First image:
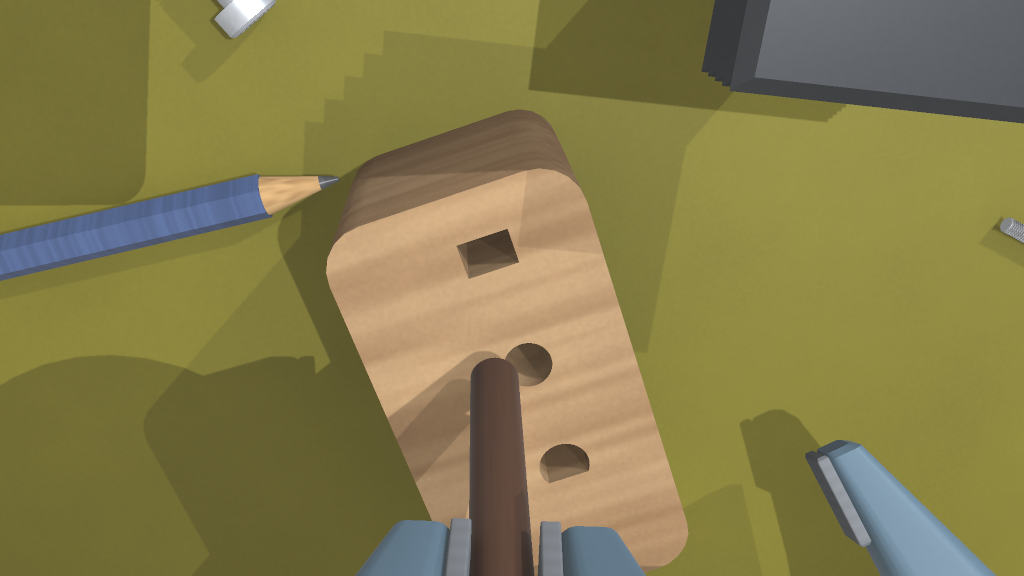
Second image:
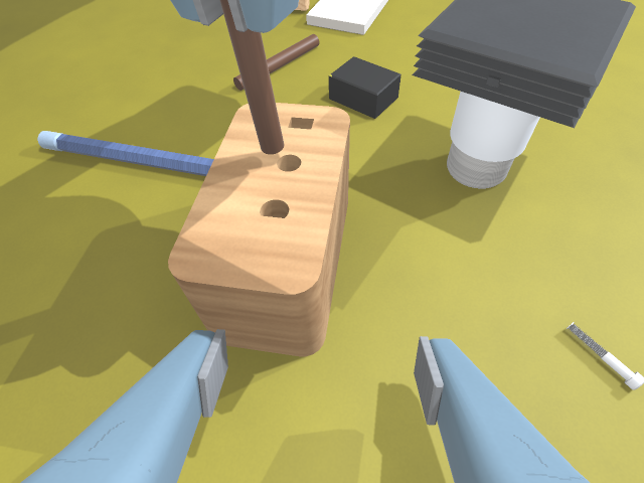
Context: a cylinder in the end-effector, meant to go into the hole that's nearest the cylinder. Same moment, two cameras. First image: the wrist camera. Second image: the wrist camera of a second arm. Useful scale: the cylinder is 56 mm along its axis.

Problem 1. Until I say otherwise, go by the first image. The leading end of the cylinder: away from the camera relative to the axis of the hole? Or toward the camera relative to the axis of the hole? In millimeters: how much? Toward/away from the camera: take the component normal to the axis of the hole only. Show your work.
The first image: tip at (494, 378), hole at (528, 365)
The second image: tip at (272, 146), hole at (289, 162)
Let g be the gap along the axis, d the offset away from the first image's camera, and s the offset to the right in the first image
s ≈ -5.1 mm
In the first image it looks 1.1 mm out along the axis: 0.45 g + 0.89 d + 0.04 s = 1.1
In the second image it looks 5.3 mm out along the axis: 0.73 g - 0.6 d - 0.32 s = 5.3
Solving: g = 4.4 mm, d = -0.8 mm
=> 0.8 mm toward
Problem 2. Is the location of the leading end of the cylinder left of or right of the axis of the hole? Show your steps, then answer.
Tip at (494, 378), hole at (528, 365)
Gap along the axis ≈ 4.3 mm
Pushed straight in, it lands at (493, 365)
Its miss has a component of 34.7 px left
Scale that way ≈ 6.84 px/mm
Offset = 34.7 / 6.84 = 5.1 mm
=> Left
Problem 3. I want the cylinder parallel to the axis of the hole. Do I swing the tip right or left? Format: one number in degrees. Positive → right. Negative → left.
-2
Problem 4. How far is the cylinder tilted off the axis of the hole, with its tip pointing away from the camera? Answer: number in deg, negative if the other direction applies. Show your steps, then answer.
Tip at (494, 378)
30 mm back along its center line: (499, 512)
If it were straight, that would be at (506, 501)
The difference has a component of 10.2 px away from the camera
At about 7.4 px/mm, that's 10.2 / 7.4 = 1.4 mm
Its rear end leans asin(1.4 / 30) = 3° that way, so its tip points toward the camera
=> -3
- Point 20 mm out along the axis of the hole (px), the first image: (540, 435)
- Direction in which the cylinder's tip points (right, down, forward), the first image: [-0.03, -0.42, 0.91]
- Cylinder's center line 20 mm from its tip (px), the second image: (257, 85)
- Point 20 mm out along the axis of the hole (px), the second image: (281, 104)
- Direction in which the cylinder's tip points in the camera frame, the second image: [0.08, 0.57, 0.82]
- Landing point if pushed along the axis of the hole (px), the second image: (274, 157)
